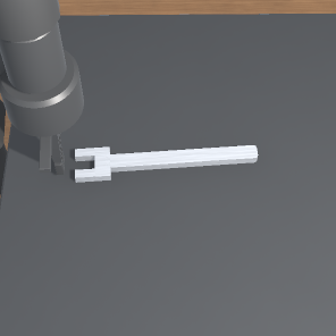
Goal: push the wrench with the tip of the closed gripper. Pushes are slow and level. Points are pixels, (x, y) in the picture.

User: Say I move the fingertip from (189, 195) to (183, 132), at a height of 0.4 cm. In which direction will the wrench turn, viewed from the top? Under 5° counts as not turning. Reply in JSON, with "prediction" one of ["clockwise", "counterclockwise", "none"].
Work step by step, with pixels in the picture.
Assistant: In the picture, it goes mostly up.
The center of mass is at (158, 160).
The push's line passes right of the center of mass.
Pushing up, right of the center of mass, turns it counterclockwise.
Answer: {"prediction": "counterclockwise"}
